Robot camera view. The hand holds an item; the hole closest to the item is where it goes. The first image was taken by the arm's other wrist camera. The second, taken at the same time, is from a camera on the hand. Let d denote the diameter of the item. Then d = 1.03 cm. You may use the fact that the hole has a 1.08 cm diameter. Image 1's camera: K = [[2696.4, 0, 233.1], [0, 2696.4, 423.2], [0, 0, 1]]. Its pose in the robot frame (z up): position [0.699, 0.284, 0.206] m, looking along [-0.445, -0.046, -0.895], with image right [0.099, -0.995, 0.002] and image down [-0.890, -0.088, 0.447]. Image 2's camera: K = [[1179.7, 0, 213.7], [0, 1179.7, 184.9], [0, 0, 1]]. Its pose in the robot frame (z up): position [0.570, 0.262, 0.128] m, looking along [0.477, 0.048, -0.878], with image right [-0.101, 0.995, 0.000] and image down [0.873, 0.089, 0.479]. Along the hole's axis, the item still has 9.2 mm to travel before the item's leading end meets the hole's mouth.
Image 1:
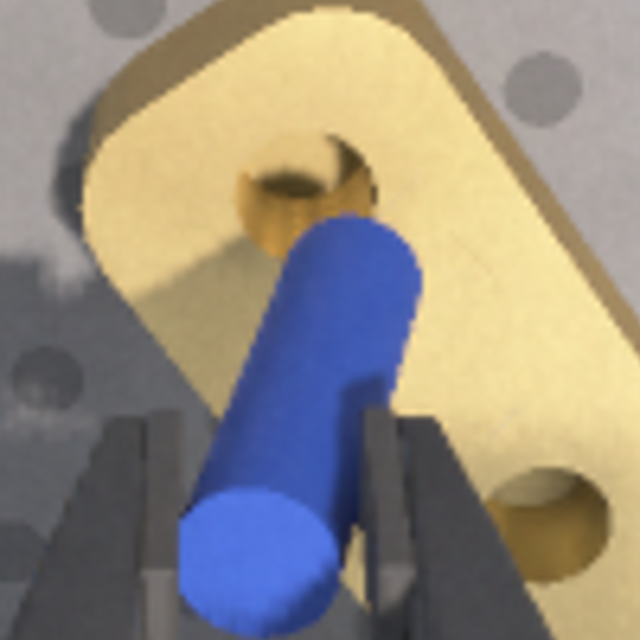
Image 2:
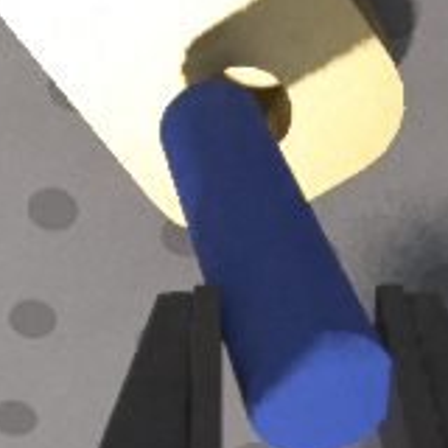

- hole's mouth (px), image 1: (305, 197)
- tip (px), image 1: (352, 280)
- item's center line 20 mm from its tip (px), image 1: (311, 400)
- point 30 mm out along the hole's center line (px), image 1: (317, 366)
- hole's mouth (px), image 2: (241, 114)
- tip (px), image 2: (210, 128)
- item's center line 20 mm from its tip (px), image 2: (252, 230)
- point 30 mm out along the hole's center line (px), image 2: (249, 267)
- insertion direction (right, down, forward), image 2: [0.00, -0.48, 0.88]
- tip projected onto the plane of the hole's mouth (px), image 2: (211, 90)
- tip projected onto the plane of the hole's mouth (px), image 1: (347, 232)

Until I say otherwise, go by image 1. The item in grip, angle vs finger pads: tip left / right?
right

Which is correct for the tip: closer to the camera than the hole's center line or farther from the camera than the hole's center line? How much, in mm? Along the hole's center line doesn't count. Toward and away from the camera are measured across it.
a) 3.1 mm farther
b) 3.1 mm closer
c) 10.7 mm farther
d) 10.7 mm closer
a

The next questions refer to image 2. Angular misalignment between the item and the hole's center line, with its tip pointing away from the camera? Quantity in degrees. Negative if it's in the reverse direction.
0
